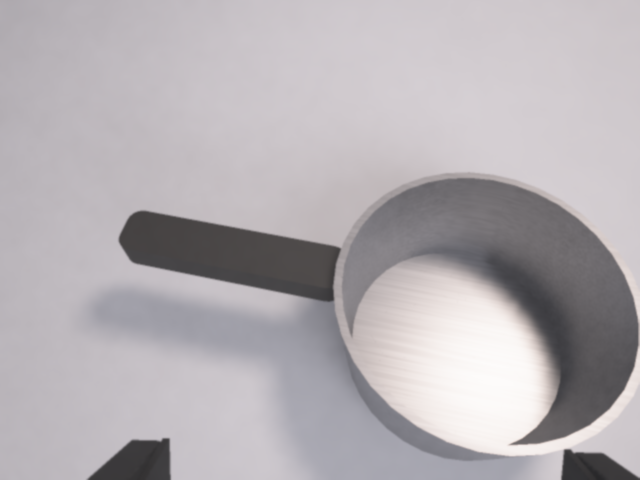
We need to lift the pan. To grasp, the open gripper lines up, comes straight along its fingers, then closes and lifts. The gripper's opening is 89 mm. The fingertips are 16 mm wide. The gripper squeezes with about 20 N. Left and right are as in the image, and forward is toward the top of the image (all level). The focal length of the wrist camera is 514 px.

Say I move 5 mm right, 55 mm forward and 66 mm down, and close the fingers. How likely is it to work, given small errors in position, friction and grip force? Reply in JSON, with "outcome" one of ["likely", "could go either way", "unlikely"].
{"outcome": "unlikely"}

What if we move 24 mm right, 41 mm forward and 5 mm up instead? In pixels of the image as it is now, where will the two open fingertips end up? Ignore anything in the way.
(280, 300) and (619, 308)
